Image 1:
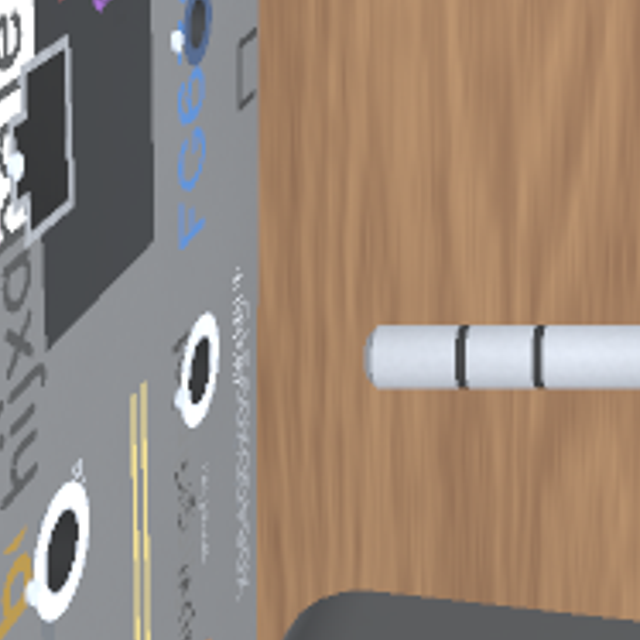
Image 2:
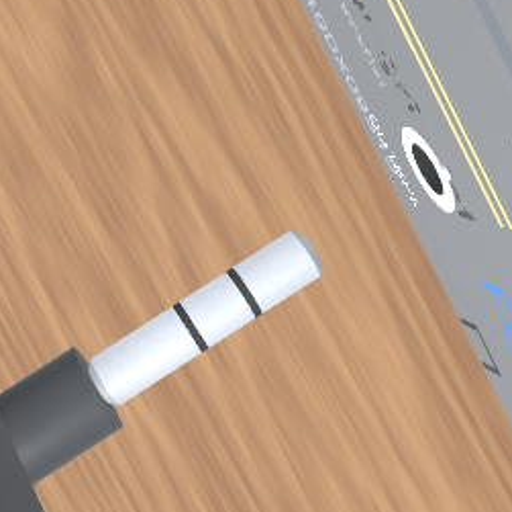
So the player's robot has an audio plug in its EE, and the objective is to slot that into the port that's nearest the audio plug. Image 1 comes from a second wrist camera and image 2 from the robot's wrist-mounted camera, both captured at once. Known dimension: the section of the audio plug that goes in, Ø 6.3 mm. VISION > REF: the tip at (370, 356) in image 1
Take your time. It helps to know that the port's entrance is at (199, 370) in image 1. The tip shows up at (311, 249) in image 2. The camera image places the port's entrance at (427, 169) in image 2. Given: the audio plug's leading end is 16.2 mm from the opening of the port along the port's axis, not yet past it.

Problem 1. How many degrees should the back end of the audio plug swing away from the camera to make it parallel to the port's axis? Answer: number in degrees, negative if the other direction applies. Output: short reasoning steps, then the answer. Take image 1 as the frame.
If it were straight, the audio plug would be seen about 78° from end-on
It's seen about 76° from end-on
Its back end leans 78 - 76 = 2° nearer to the camera, so its tip points further from the camera
So: 2
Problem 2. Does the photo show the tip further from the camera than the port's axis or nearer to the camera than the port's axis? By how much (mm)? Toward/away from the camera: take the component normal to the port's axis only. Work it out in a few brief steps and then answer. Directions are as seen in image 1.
Image 1: tip at (370, 356), port at (199, 370)
Image 2: tip at (311, 249), port at (427, 169)
Let g be the gap along the axis, d the offset away from image 1's camera, and s the offset downward in image 1
s ≈ -2.9 mm
In image 1 it looks 15.6 mm out along the axis: 0.96 g + 0.28 d = 15.6
In image 2 it looks 2.2 mm across the axis (down is positive): -0.6 d - 0.8 s = 2.2
Solving: g = 16.2 mm, d = 0.2 mm
So: further, 0.2 mm
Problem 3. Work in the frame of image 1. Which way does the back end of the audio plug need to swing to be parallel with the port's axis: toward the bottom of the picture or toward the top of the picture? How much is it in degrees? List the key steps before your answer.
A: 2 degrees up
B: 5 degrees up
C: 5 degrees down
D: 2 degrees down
Tip at (370, 356)
20 mm back along its center line: (572, 356)
If it were straight, that would be at (572, 375)
The difference has a component of 18.6 px toward the top of the picture
At about 10.13 px/mm, that's 18.6 / 10.13 = 1.8 mm
Its back end leans asin(1.8 / 20) = 5° that way, so its tip points toward the bottom of the picture
So: C
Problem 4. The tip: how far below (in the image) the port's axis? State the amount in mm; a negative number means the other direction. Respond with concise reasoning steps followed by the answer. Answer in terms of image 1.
Tip at (370, 356), port at (199, 370)
Gap along the axis ≈ 16.2 mm
Pushed straight in, it lands at (204, 341)
Its miss has a component of 29.6 px toward the top of the picture
Scale that way ≈ 10.25 px/mm
Offset = 29.6 / 10.25 = 2.9 mm
So: -2.9
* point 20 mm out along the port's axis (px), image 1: (404, 389)
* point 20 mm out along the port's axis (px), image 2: (275, 245)
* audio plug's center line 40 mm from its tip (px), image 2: (26, 432)
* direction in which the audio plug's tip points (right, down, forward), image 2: [0.84, -0.54, 0.01]
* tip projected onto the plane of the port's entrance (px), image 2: (433, 188)
